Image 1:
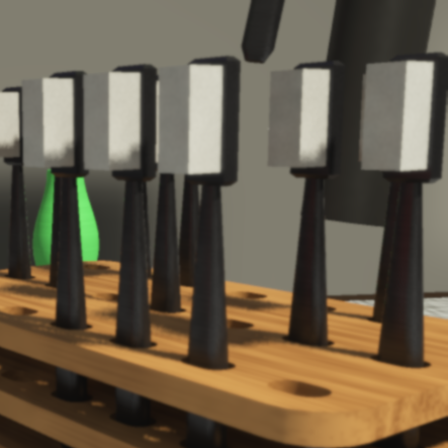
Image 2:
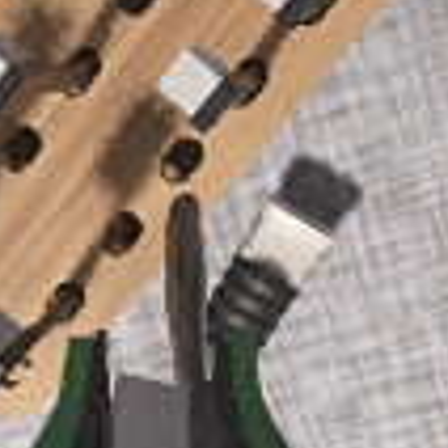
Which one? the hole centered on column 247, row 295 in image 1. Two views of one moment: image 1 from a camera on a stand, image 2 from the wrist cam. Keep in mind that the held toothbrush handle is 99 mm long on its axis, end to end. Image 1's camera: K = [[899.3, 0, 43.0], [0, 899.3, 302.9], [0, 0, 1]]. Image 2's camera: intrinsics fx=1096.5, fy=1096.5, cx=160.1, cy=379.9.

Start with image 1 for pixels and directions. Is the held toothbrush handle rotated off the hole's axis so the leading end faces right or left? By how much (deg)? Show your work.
Leading end at [254, 61]
10 mm back along its center line: [261, 28]
If it were straight, that would be at [255, 27]
The difference has a component of 6.3 px right
At about 3.43 px/mm, that's 6.3 / 3.43 = 1.8 mm
Its back end leans asin(1.8 / 10) = 10° that way, so its leading end points left
Final answer: 10 deg left
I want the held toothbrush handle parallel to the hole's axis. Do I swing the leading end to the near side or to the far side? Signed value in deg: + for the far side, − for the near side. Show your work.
If it were straight, the held toothbrush handle would be seen about 94° from end-on
It's seen about 103° from end-on
Its back end leans 103 - 94 = 9° to the far side, so its leading end points to the near side
Final answer: 9
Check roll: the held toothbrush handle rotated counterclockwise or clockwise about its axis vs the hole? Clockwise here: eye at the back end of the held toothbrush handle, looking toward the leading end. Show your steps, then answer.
Across its leading end, its midline runs from [245, 60] to [264, 62]
Matched to the hole, that would run from [246, 61] to [262, 61]
So it's rolled about 24° counterclockwise
Final answer: counterclockwise
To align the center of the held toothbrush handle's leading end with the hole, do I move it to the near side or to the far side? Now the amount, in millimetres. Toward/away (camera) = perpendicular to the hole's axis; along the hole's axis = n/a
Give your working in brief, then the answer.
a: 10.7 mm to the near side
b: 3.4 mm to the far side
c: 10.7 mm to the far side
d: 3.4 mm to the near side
Leading end at [254, 61], hole at [247, 295]
Gap along the axis ≈ 69.5 mm
Pushed straight in, it lands at [248, 288]
Its miss has a component of 6.1 px to the far side
Scale that way ≈ 0.57 px/mm
Offset = 6.1 / 0.57 = 10.7 mm
Final answer: a
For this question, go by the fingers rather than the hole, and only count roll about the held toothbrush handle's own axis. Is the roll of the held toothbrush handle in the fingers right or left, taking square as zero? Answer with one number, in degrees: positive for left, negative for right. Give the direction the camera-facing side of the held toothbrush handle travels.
15
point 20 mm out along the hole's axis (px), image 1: [248, 229]
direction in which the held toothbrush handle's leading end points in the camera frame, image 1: [-0.20, 0.98, 0.08]
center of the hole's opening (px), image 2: [181, 160]
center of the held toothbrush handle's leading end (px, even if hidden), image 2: [182, 210]
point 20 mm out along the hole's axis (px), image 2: [168, 172]
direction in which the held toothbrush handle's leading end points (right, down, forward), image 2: [0.00, -0.49, 0.87]
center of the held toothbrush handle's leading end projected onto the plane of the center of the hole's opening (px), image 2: [223, 160]
